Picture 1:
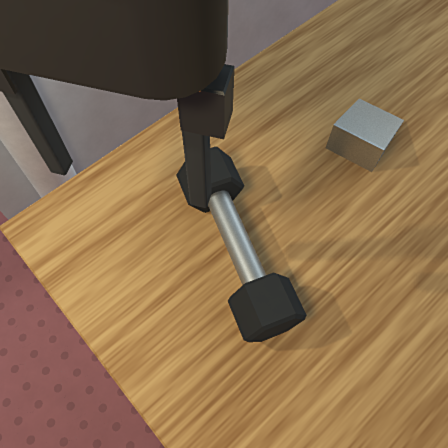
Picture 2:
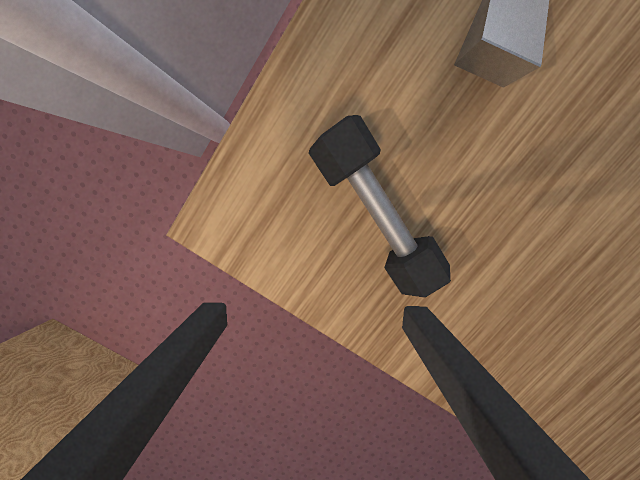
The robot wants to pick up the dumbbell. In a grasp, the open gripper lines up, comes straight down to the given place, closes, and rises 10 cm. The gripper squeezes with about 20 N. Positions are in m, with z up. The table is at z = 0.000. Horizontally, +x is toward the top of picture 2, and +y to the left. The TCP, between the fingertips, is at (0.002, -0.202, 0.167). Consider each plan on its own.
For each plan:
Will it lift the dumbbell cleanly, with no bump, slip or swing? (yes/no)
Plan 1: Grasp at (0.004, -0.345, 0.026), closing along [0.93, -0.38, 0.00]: no
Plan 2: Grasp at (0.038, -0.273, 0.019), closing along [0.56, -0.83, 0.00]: yes
